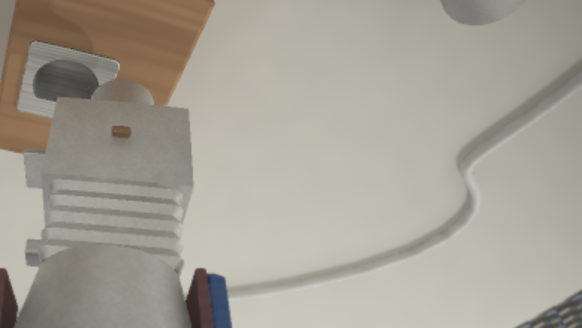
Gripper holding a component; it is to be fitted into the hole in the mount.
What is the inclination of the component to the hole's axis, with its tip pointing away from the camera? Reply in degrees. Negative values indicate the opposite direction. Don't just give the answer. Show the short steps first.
If it were straight, the component would be seen about 37° from end-on
It's seen about 39° from end-on
Its rear end leans 39 - 37 = 2° away from the camera, so its tip points towards the camera
Answer: -2
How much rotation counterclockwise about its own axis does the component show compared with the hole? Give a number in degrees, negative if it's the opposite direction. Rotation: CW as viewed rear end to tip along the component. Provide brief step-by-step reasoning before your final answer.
Across its tip, its midline runs from (92, 100) to (152, 105)
Matched to the hole, that would run from (93, 95) to (150, 110)
So it's rolled about 13° counterclockwise
Answer: 13
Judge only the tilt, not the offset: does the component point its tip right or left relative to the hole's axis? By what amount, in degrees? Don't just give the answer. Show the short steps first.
Tip at (122, 102)
50 mm back along its center line: (111, 251)
If it were straight, that would be at (119, 245)
The difference has a component of 7.2 px left
At about 4.67 px/mm, that's 7.2 / 4.67 = 1.5 mm
Its rear end leans asin(1.5 / 50) = 2° that way, so its tip points right
Answer: Right, 2 degrees
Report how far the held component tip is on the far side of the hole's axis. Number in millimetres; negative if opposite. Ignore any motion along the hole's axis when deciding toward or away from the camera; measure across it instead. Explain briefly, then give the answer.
Tip at (122, 102), hole at (65, 87)
Gap along the axis ≈ 11.2 mm
Pushed straight in, it lands at (122, 80)
Its miss has a component of 11.7 px towards the camera
Scale that way ≈ 2.71 px/mm
Offset = 11.7 / 2.71 = 4.3 mm
Answer: -4.3
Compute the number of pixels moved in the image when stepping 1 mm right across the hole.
3.3
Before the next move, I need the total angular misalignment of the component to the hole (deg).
3 degrees
